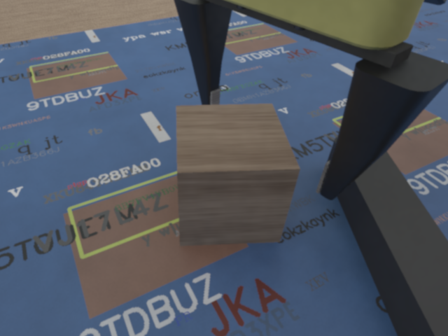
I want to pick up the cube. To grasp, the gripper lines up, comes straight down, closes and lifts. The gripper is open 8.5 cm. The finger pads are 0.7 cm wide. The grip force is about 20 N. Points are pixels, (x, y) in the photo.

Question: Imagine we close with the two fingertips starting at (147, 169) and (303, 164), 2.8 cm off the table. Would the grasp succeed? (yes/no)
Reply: yes
